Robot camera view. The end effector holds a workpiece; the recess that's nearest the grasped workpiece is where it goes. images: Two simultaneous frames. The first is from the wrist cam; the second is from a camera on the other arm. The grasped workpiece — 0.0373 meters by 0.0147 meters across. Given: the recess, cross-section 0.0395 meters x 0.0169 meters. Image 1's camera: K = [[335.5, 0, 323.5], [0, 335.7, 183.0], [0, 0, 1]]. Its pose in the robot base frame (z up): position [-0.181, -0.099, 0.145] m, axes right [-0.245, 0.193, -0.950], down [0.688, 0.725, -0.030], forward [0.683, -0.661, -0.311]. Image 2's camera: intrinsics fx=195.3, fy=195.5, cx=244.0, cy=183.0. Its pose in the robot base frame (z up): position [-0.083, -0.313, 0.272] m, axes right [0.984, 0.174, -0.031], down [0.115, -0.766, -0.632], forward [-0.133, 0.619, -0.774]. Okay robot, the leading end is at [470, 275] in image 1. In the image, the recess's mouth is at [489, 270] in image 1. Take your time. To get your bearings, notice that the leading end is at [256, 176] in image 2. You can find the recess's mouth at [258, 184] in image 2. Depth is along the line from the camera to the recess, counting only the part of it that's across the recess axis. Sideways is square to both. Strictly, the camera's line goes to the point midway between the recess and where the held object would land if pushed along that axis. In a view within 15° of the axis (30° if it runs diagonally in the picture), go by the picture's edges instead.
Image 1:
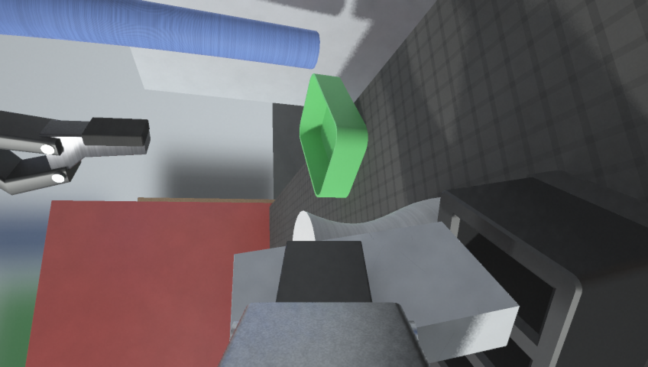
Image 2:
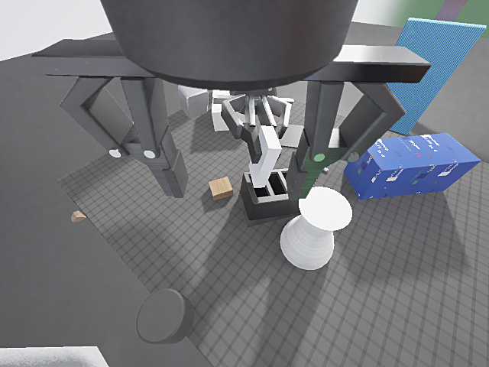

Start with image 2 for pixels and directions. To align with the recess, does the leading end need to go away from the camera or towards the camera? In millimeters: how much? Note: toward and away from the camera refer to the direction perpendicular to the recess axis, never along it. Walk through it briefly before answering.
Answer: Image 2: leading end at [256, 176], recess at [258, 184]
Image 1: leading end at [470, 275], recess at [489, 270]
Let g be the gap along the axis, d the offset away from image 2's camera, and s the offset to the right in image 2
s ≈ -6.4 mm
In image 2 it looks 9.7 mm out along the axis: 0.68 g + 0.73 d + 0.01 s = 9.7
In image 1 it looks 5.5 mm out along the axis: 0.8 g - 0.18 d + 0.57 s = 5.5
Solving: g = 11.9 mm, d = 2.3 mm
So: Towards, 2.3 mm
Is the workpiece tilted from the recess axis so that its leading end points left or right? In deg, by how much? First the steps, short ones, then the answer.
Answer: Leading end at [256, 176]
50 mm back along its center line: [266, 149]
If it were straight, that would be at [263, 147]
The difference has a component of 2.9 px right
At about 0.85 px/mm, that's 2.9 / 0.85 = 3.4 mm
Its rear end leans asin(3.4 / 50) = 4° that way, so its leading end points left
So: Left, 4°
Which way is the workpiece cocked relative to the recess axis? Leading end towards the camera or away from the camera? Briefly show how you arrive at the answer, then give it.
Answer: If it were straight, the workpiece would be seen about 45° from end-on
It's seen about 42° from end-on
Its rear end leans 45 - 42 = 3° towards the camera, so its leading end points away from the camera
So: Away
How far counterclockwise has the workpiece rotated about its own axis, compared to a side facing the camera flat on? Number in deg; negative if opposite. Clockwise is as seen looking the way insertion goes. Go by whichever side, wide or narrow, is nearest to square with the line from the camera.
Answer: +27
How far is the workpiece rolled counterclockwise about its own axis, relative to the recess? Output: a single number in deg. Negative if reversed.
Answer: -4
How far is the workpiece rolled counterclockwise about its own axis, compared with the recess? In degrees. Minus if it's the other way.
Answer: -4
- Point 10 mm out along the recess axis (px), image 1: [463, 276]
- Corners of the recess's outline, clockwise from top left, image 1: [455, 219], [547, 289], [533, 336], [449, 257]
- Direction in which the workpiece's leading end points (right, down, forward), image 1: [0.98, -0.13, 0.16]
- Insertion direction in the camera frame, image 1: [0.96, -0.13, 0.25]
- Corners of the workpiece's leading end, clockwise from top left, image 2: [248, 166], [258, 166], [264, 187], [253, 187]
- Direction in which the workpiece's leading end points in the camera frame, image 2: [-0.19, 0.60, 0.78]
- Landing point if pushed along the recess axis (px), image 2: [254, 182]
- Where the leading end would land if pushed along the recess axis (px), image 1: [503, 268]
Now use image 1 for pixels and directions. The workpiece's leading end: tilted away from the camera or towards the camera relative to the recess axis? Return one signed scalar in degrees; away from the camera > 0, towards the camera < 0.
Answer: -5
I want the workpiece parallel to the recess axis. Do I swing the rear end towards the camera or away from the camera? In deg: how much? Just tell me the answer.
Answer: Towards, 5°
